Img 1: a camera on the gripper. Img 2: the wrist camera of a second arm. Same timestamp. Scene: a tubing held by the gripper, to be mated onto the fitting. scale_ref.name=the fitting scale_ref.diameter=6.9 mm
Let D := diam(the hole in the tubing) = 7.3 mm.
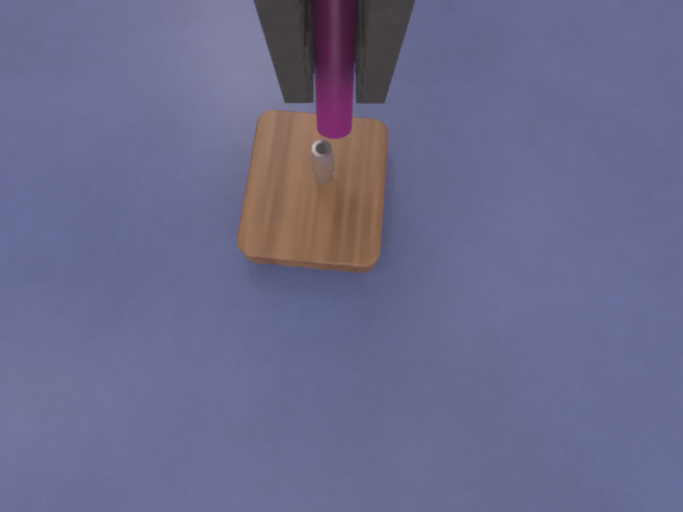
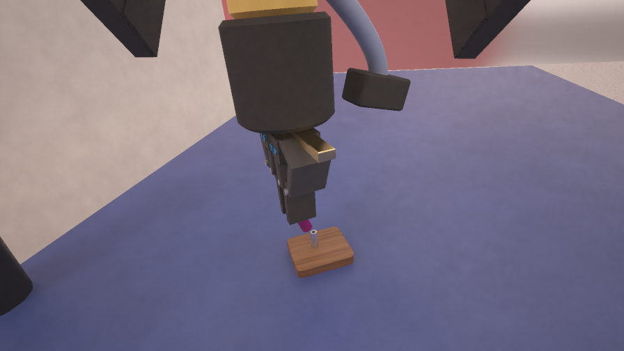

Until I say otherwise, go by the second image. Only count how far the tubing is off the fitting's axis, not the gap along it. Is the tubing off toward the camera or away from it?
away
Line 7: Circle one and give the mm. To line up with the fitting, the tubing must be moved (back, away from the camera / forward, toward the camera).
Forward, toward the camera, 1.9 mm
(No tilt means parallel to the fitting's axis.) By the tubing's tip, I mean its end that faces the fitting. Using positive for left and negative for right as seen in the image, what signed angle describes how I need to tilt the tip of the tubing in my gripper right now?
19°
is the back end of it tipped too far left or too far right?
left
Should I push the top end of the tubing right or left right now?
Right
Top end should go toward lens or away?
away
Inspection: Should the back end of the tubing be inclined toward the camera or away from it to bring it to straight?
The back end should be inclined 6° away from the camera.
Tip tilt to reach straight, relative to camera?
6° toward the camera.
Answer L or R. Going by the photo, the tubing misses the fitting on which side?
L
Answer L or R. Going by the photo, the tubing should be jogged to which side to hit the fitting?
R
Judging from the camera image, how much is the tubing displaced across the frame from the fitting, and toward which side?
5.0 mm toward the left
